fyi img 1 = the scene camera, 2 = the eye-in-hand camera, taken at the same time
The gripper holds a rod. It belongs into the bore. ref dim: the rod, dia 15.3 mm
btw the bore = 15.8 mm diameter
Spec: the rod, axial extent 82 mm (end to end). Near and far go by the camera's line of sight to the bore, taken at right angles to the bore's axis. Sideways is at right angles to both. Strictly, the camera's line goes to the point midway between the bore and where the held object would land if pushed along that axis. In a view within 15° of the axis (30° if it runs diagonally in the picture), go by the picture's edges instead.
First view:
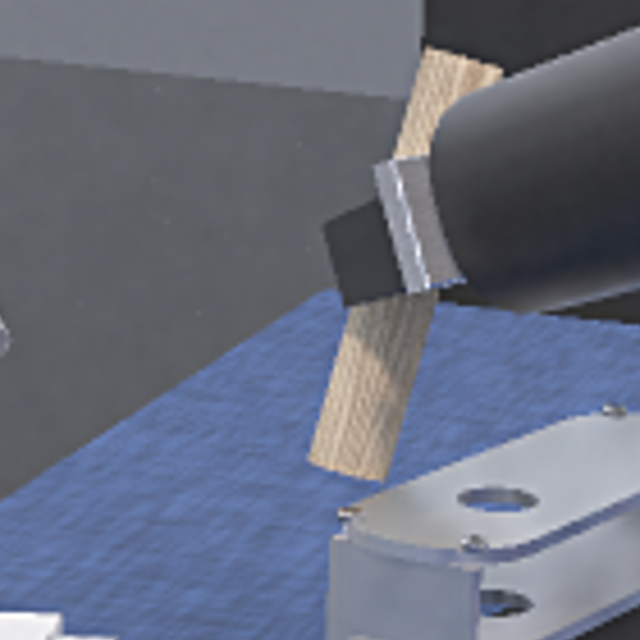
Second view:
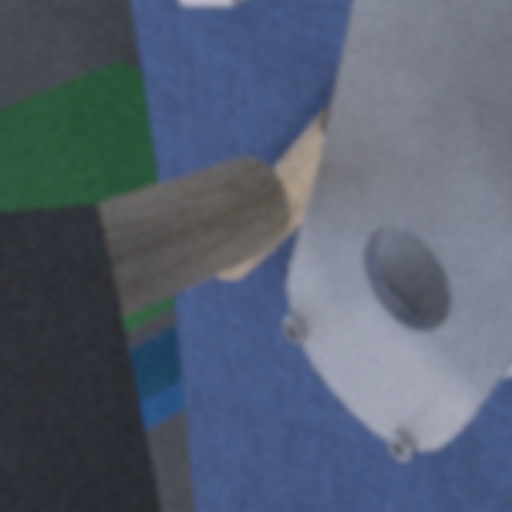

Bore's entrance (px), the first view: x=497, y=499
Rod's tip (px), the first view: x=346, y=470
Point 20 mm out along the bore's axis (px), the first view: x=503, y=398
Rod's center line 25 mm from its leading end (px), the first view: x=382, y=344
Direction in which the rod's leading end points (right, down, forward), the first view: [-0.27, 0.96, -0.02]
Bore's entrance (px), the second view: x=405, y=280
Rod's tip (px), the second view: x=251, y=205
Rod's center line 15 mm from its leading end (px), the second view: x=186, y=231
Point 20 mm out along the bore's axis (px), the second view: x=297, y=356
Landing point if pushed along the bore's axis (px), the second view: x=263, y=198
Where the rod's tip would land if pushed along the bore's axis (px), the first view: x=346, y=482

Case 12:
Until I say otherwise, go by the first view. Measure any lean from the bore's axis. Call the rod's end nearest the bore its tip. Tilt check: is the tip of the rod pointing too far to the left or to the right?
left

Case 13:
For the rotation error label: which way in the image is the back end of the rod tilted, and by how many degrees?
Right, 13°

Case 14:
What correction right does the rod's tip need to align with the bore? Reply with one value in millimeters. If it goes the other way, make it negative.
29

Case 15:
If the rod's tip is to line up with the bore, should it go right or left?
Right

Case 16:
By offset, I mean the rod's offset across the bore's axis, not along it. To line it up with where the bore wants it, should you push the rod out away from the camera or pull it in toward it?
Pull in

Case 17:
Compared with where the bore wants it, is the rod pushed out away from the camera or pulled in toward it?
Pushed out

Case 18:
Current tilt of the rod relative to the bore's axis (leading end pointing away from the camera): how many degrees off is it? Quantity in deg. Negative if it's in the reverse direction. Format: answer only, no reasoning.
-11

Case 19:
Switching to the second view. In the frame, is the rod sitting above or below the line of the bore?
Above
